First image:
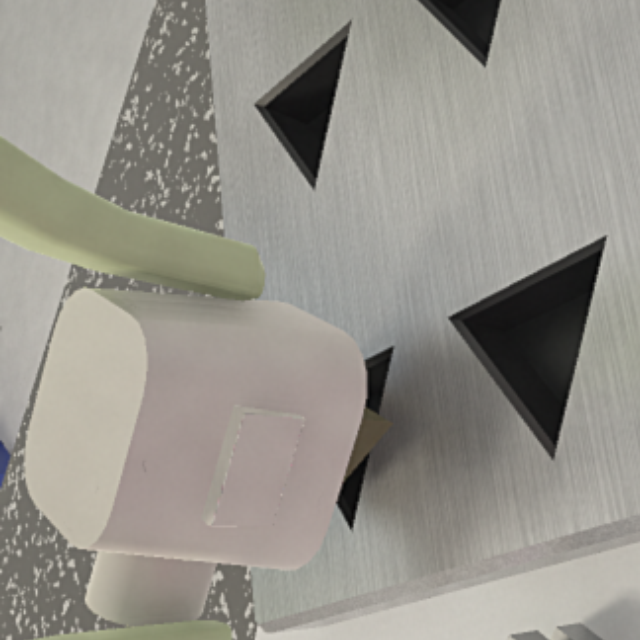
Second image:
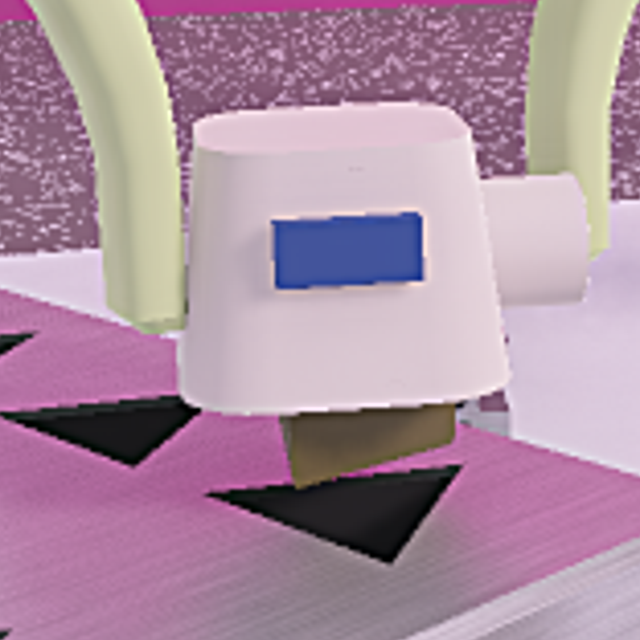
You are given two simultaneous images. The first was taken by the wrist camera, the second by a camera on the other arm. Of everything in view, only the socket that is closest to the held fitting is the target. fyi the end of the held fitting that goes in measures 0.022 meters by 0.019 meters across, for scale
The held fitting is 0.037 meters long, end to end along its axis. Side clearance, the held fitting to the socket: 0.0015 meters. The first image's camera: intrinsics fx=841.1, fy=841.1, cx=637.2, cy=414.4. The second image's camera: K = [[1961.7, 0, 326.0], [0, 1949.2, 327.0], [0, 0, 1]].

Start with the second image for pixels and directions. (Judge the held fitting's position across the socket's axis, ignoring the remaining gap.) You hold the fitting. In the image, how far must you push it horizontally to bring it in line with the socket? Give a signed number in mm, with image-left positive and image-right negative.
-0.8 mm
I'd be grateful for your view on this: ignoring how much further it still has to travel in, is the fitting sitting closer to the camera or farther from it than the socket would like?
farther
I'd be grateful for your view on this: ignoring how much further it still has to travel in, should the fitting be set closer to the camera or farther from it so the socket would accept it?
closer
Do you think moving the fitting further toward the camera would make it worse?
No
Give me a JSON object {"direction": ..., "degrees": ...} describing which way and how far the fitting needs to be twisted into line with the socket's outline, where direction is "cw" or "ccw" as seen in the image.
{"direction": "ccw", "degrees": 36.8}
